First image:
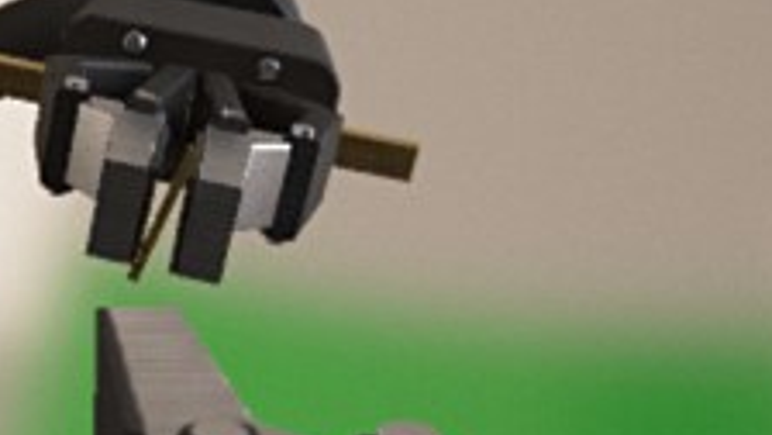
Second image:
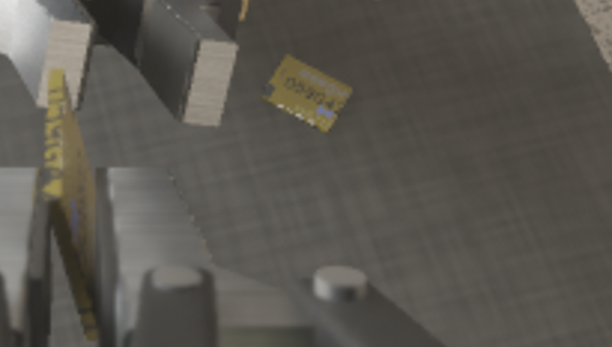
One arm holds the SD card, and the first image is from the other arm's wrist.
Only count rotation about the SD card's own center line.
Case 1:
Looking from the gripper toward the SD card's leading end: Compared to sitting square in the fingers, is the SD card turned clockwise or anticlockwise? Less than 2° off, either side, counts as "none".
Anticlockwise
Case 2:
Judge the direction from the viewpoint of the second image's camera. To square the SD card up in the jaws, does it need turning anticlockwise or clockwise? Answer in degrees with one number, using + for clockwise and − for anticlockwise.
+12.9
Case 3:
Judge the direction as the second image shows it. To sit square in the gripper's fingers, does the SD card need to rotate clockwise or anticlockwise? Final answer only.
Clockwise
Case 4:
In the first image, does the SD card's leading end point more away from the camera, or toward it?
Toward
